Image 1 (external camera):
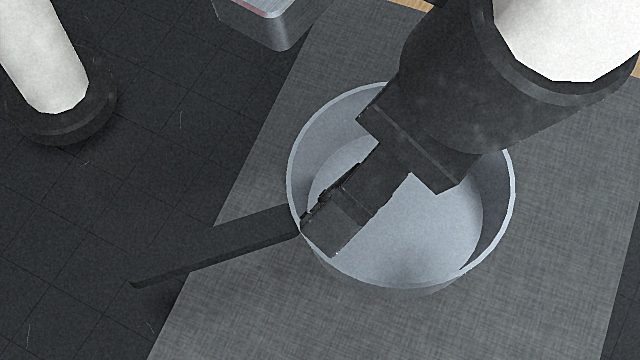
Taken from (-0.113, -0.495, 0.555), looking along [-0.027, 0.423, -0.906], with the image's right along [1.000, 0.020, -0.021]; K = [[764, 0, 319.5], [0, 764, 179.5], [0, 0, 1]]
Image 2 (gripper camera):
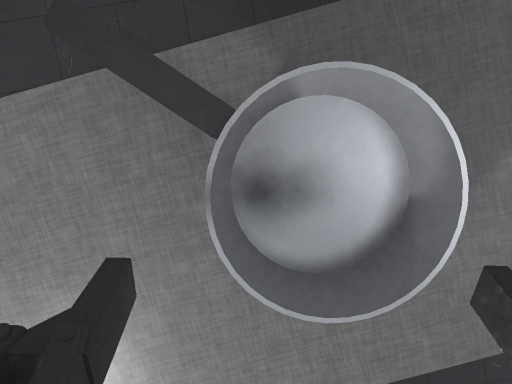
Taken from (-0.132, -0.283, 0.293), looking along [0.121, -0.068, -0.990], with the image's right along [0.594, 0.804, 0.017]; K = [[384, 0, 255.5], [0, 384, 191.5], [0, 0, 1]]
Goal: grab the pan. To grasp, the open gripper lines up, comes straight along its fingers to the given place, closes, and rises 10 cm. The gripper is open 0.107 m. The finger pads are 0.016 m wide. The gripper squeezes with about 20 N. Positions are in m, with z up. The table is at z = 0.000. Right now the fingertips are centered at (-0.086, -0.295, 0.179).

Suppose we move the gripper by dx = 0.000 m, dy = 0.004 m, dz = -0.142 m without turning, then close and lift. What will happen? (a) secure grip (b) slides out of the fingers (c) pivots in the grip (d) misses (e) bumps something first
c

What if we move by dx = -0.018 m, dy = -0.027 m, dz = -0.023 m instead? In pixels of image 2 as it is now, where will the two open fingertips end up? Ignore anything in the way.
(64, 259) and (354, 265)

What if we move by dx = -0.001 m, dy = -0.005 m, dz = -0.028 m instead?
(143, 257) and (422, 263)

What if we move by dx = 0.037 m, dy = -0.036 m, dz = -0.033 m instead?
(146, 369) and (403, 373)

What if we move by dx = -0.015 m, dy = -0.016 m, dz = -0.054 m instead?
(120, 228) and (358, 234)
